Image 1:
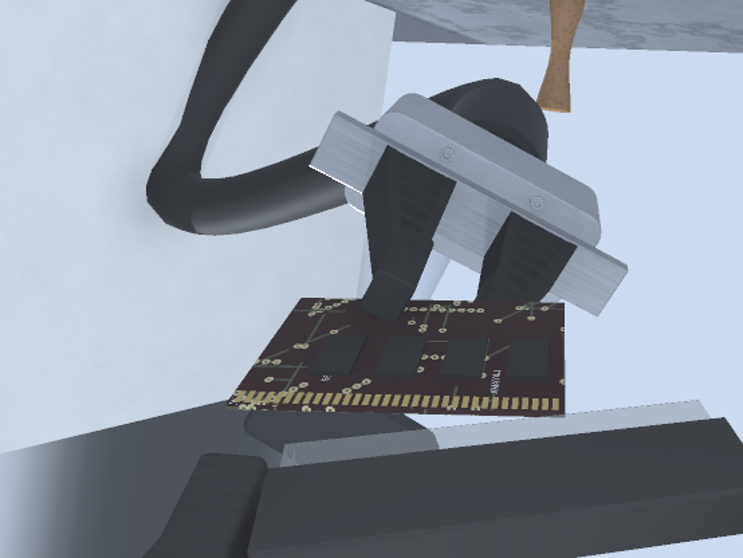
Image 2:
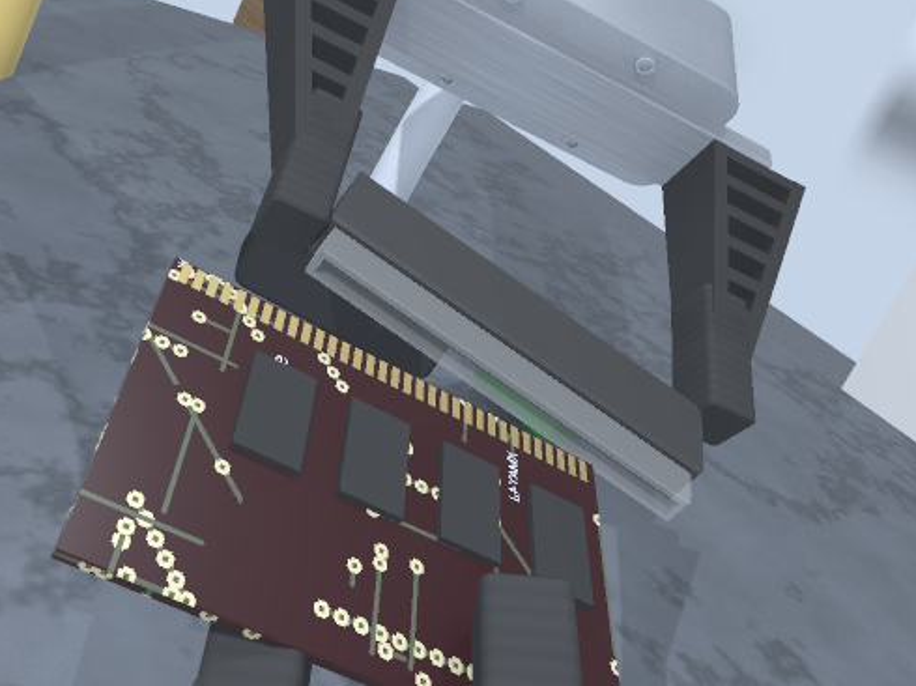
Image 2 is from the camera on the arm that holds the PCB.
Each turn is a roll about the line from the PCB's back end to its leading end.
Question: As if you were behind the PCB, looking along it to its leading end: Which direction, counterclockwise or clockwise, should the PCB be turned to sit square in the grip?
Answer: counterclockwise

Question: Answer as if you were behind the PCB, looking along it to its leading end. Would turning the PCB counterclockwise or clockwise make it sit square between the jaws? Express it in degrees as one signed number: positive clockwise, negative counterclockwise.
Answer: -29

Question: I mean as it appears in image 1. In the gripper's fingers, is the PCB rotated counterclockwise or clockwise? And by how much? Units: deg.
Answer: 29° counterclockwise
